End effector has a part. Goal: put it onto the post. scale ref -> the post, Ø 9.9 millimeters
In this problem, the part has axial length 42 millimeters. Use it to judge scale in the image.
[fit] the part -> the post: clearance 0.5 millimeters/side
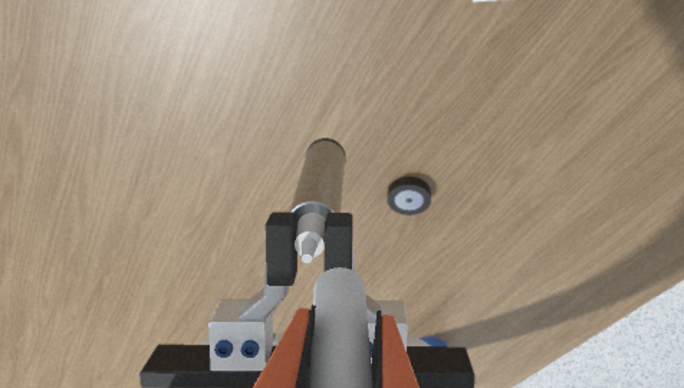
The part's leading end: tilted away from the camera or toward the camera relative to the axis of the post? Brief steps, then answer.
Leading end at [339, 288]
30 mm back along its center line: [340, 371]
If it were straight, that would be at [334, 363]
The difference has a component of 7.7 px away from the camera
At about 4.05 px/mm, that's 7.7 / 4.05 = 1.9 mm
Its back end leans asin(1.9 / 30) = 4° that way, so its leading end points toward the camera
So: Toward
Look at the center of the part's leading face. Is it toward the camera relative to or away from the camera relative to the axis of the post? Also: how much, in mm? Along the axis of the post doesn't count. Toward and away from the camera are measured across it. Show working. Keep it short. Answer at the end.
Leading end at [339, 288], post at [306, 258]
Gap along the axis ≈ 20.2 mm
Pushed straight on, it lands at [342, 252]
Its miss has a component of 10.4 px toward the camera
Scale that way ≈ 3.11 px/mm
Offset = 10.4 / 3.11 = 3.3 mm
So: Toward, 3.3 mm
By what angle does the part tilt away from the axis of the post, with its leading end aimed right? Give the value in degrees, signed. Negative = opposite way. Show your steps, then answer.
Leading end at [339, 288]
30 mm back along its center line: [340, 371]
If it were straight, that would be at [334, 363]
The difference has a component of 7.4 px right
At about 4.83 px/mm, that's 7.4 / 4.83 = 1.5 mm
Its back end leans asin(1.5 / 30) = 3° that way, so its leading end points left
So: -3
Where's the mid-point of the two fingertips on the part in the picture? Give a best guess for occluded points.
[343, 337]
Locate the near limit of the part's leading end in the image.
[342, 267]
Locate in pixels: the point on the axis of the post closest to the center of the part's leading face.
[299, 295]
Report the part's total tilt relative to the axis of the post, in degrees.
5°
